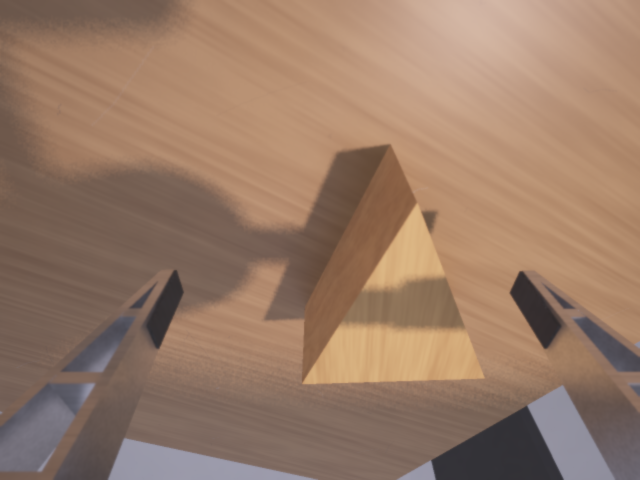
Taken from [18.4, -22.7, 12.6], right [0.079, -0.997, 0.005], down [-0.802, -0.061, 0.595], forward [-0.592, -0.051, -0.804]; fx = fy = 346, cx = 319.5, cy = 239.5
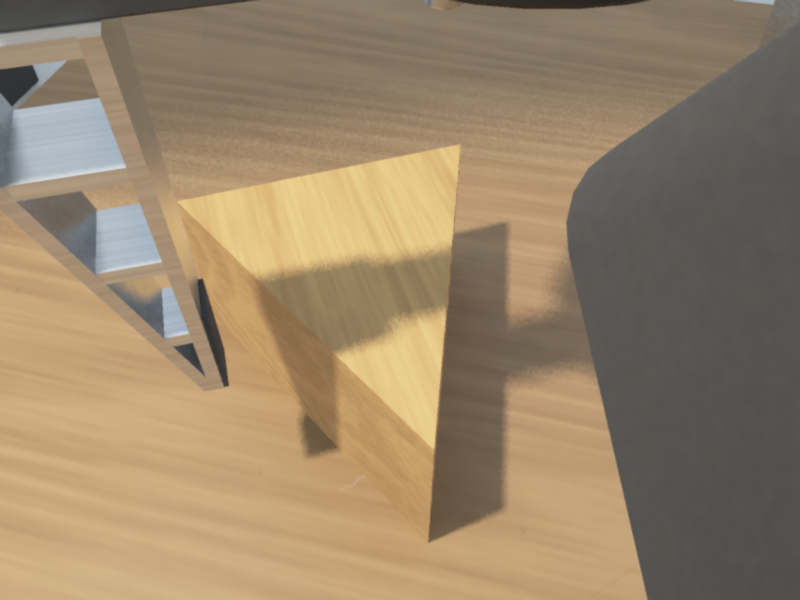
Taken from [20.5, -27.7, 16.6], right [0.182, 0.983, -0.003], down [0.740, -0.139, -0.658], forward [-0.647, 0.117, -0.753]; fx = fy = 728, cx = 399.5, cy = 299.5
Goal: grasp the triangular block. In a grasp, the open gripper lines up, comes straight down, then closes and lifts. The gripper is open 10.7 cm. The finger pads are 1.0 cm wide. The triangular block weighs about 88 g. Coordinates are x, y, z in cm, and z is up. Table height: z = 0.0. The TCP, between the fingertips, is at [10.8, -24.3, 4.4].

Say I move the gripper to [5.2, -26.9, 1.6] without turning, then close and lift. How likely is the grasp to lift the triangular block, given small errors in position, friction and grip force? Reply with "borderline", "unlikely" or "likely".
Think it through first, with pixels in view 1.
Open fingertips: [273, 327] and [493, 327]
Their height above the table: 1.6 cm
Way in: clear.
The fingers overlap it by 2.8 cm from their tips.
Width at the pads: 7.6 cm
Once gripped, the pads press on it head-on.
Weight: about 88 g
Center of mass: [389, 295], 2.8 cm horizontally from the middle of where it's gripped
The pads can hold that.
Answer: likely

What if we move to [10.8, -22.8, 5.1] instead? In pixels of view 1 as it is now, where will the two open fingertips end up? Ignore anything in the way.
[123, 293] and [476, 294]

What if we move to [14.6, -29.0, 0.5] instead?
[334, 133] and [635, 135]

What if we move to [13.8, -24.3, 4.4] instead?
[163, 199] and [559, 201]
